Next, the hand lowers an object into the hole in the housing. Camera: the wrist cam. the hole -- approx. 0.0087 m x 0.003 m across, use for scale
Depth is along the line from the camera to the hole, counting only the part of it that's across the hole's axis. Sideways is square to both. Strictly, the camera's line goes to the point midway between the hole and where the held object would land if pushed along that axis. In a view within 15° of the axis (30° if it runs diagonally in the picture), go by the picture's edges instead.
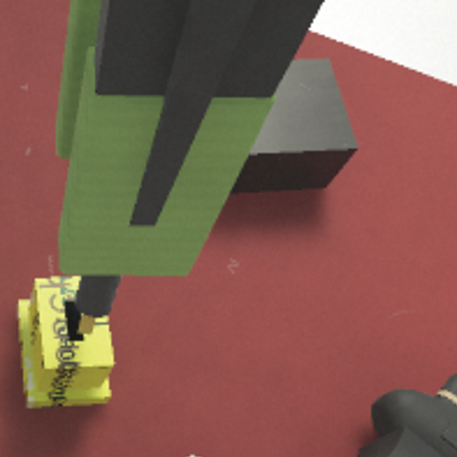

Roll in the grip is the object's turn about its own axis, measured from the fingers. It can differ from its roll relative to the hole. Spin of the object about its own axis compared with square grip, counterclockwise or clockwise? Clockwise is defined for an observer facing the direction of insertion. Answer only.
Clockwise

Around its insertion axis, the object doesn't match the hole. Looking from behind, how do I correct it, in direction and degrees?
Counter-clockwise by 19°

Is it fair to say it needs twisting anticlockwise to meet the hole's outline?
Yes

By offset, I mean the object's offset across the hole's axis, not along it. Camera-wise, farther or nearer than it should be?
Nearer

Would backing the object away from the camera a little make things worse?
No

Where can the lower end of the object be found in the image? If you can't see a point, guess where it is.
[88, 315]

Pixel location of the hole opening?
[74, 320]

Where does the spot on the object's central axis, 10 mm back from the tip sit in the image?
[95, 293]

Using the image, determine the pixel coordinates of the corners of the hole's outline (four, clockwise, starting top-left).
[64, 301], [78, 300], [83, 340], [69, 341]

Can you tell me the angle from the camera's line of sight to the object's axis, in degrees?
24

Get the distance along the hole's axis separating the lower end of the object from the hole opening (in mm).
8.4

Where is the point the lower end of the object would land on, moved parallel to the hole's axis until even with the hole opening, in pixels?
[82, 330]
